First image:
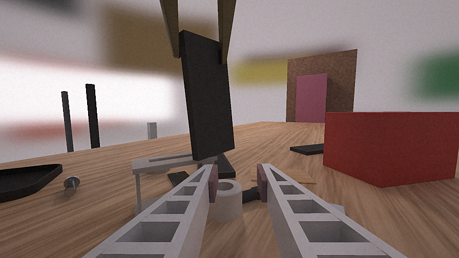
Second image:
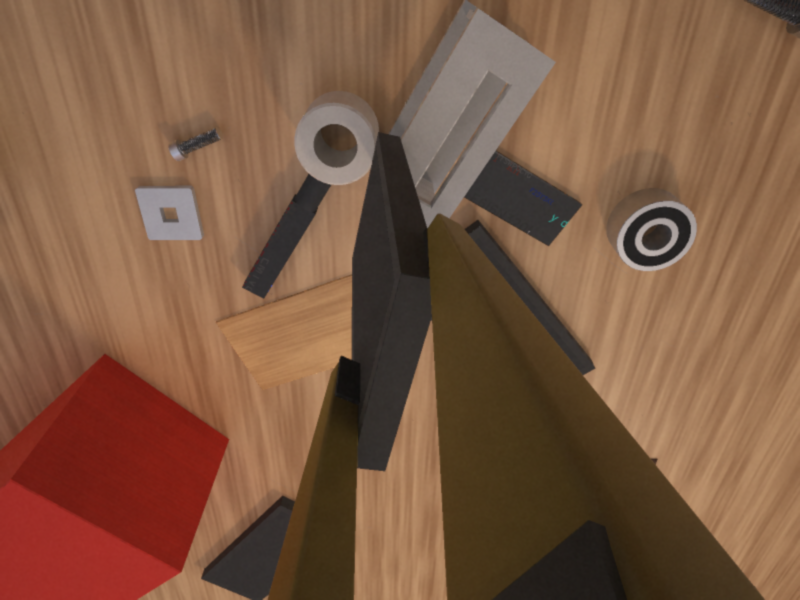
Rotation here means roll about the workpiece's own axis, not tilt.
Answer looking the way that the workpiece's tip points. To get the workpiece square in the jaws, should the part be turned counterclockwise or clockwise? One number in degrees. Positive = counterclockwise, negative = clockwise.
-17
